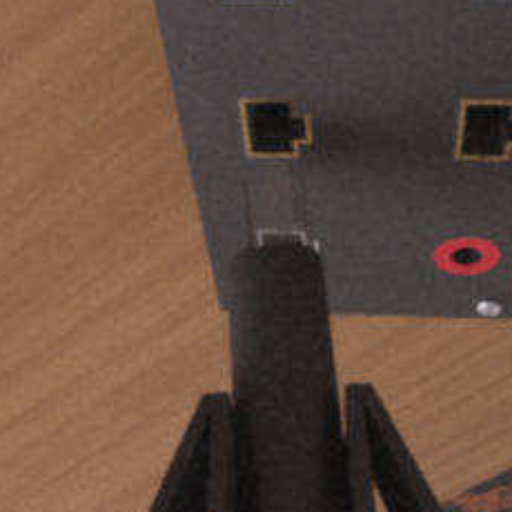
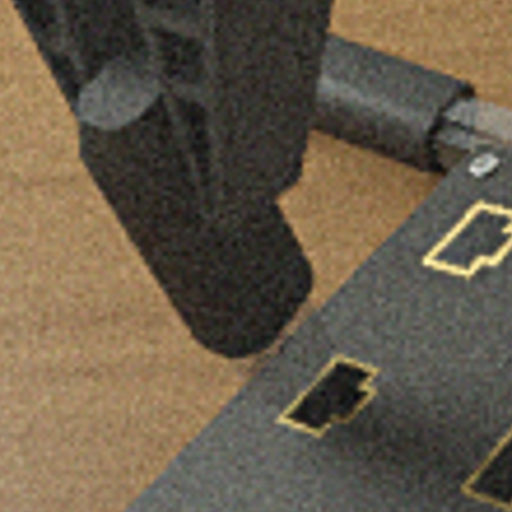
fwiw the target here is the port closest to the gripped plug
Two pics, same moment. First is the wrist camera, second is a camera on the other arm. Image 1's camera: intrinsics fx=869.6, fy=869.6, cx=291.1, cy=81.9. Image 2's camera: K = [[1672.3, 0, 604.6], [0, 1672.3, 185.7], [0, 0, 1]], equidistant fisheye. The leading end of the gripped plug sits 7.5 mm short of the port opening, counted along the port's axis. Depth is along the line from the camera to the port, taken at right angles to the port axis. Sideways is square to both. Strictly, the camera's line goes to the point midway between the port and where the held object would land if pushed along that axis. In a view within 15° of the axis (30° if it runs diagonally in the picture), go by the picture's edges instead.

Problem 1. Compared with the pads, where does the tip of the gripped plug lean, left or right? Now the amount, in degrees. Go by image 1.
2 degrees left
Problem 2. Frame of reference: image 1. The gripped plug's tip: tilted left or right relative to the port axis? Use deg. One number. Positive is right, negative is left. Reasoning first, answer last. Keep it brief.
Tip at (267, 179)
30 mm back along its center line: (284, 374)
If it were straight, that would be at (248, 363)
The difference has a component of 37.3 px right
At about 7.69 px/mm, that's 37.3 / 7.69 = 4.9 mm
Its back end leans asin(4.9 / 30) = 9° that way, so its tip points left
Final answer: -9
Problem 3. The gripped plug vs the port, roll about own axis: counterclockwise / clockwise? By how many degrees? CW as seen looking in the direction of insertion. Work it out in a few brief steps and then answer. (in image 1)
Across its tip, its midline runs from (239, 182) to (296, 176)
Matched to the port, that would run from (239, 182) to (296, 176)
So it's rolled about 0°
Final answer: 0 degrees
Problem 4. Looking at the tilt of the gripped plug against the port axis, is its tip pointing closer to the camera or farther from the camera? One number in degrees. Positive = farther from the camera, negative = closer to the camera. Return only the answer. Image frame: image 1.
-6
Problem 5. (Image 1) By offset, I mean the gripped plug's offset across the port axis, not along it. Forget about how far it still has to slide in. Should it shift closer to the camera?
Yes
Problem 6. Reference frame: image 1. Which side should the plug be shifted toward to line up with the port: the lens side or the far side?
the lens side
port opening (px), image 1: (269, 128)
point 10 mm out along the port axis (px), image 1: (264, 179)
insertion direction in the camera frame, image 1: [0.06, -0.71, 0.71]
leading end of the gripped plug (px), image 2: (294, 372)
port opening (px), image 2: (328, 395)
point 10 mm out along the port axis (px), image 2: (302, 342)
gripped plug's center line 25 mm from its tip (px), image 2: (225, 255)
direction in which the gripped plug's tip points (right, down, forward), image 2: [0.20, 0.65, 0.74]
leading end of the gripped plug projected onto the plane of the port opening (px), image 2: (314, 411)
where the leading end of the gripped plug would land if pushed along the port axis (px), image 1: (271, 142)
